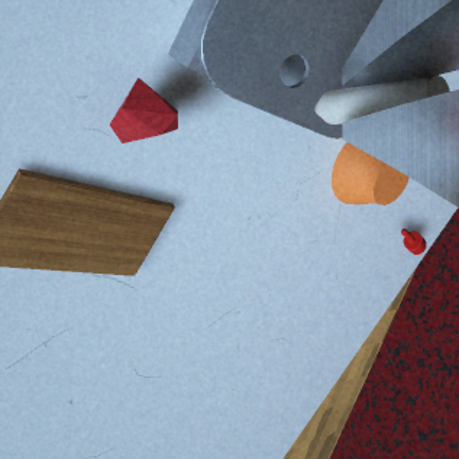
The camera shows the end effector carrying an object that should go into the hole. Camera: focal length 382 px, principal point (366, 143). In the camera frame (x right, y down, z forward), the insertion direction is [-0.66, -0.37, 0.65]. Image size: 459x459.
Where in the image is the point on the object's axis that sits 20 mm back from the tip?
(359, 105)
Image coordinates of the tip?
(319, 108)
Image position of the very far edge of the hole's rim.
(307, 78)
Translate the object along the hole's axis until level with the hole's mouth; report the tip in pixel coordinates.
(283, 89)
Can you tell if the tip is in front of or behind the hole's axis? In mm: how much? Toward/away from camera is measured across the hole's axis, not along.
in front, 1.4 mm
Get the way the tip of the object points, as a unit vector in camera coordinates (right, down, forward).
[-0.72, 0.00, 0.69]
